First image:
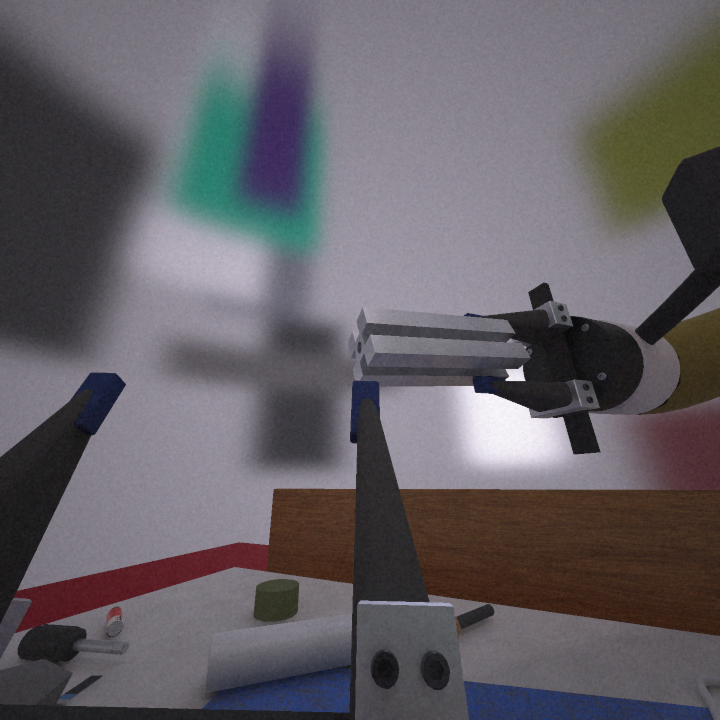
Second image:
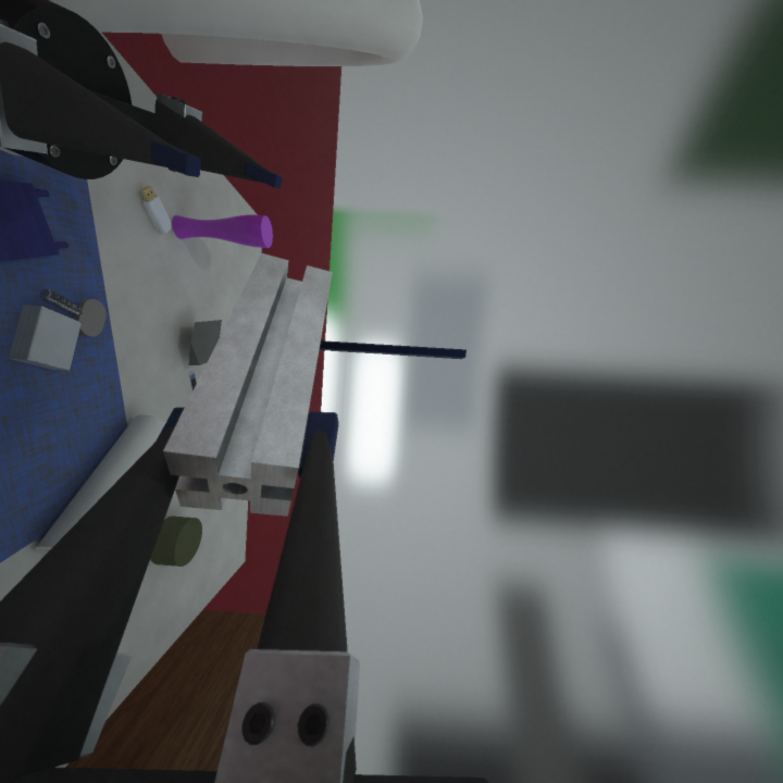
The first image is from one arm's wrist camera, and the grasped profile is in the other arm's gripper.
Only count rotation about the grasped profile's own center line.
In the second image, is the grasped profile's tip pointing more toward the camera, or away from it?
away

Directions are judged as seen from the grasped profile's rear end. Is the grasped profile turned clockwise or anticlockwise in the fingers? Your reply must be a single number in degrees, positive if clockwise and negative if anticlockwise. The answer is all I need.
+16
